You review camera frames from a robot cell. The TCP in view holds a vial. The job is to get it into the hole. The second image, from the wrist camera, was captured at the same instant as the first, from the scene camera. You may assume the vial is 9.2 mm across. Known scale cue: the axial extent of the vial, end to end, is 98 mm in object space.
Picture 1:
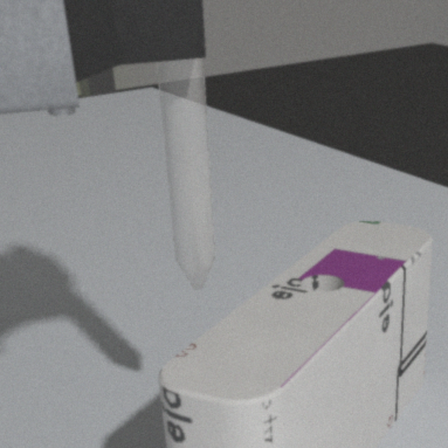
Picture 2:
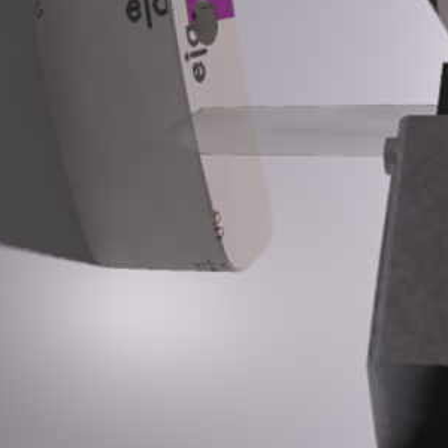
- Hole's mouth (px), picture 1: (322, 283)
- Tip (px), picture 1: (197, 287)
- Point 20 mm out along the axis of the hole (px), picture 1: (321, 202)
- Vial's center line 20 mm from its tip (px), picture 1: (191, 208)
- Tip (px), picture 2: (170, 131)
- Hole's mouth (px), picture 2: (205, 22)
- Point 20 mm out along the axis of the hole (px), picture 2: (280, 8)
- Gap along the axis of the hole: 2.3 mm
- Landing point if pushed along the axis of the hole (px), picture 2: (161, 132)
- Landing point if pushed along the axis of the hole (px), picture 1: (198, 296)

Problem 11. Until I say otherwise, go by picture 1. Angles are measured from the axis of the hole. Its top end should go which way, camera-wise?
Away from the camera.

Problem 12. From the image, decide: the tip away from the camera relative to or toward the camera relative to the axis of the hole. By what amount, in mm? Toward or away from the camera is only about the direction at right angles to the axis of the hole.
5.6 mm toward

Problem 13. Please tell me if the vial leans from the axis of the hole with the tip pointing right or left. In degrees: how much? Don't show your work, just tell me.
1° left

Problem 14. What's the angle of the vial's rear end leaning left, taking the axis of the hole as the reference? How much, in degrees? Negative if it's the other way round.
-1

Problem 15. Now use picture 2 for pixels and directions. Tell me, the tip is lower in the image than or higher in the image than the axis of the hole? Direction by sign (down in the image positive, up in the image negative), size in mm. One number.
21.6

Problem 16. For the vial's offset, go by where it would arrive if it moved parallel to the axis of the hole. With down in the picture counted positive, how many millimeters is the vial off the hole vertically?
21.6 mm
